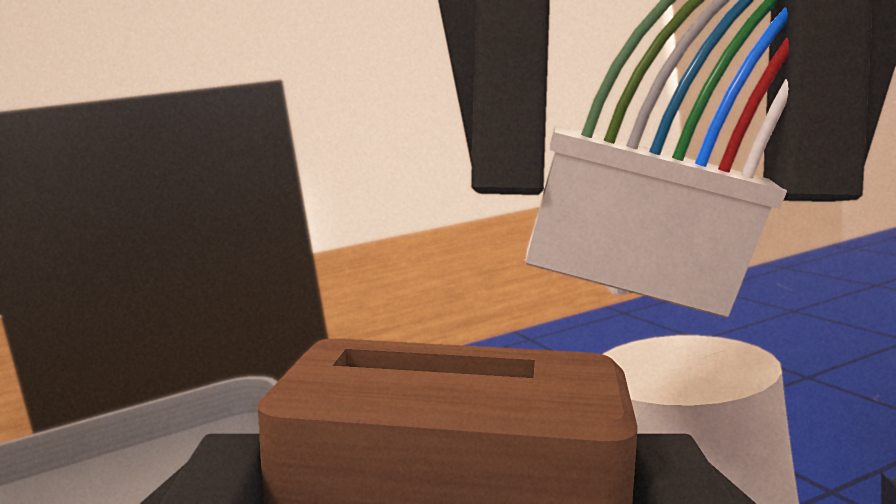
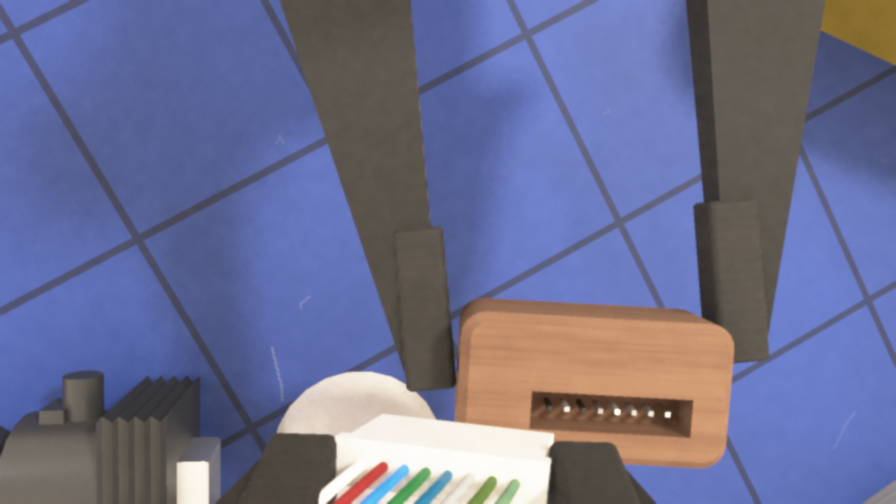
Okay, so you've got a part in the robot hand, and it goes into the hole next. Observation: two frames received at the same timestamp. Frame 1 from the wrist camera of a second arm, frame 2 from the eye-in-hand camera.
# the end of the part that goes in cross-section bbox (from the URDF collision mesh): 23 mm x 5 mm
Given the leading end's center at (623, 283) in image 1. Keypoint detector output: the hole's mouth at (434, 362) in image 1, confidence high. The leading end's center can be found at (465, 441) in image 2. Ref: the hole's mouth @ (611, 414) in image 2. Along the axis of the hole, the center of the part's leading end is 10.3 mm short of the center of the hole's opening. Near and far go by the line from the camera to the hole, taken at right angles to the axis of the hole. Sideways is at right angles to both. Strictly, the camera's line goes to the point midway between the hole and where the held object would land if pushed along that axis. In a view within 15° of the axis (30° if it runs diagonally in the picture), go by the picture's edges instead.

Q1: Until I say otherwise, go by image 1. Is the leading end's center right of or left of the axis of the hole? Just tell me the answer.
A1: right
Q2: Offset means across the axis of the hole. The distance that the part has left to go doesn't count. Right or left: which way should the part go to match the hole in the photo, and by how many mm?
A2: Left, 22 mm
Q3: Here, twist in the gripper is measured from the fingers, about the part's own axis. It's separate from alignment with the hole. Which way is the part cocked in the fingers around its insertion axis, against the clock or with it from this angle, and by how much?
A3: With the clock, 2°
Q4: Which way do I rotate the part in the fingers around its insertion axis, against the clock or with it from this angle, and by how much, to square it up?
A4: Against the clock, 2°
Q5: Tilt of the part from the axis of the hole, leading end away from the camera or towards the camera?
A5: away
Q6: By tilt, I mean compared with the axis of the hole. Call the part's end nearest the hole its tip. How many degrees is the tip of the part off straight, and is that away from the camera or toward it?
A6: 6°, away from the camera
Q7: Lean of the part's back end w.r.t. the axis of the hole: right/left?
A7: right
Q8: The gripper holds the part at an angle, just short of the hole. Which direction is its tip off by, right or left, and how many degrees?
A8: Left, 13 degrees
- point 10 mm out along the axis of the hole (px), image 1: (434, 282)
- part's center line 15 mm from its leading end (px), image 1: (665, 158)
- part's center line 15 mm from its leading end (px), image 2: (437, 473)
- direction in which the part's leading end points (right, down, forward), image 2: [0.23, 0.03, 0.97]
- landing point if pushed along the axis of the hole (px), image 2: (463, 417)
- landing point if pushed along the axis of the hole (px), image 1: (617, 368)
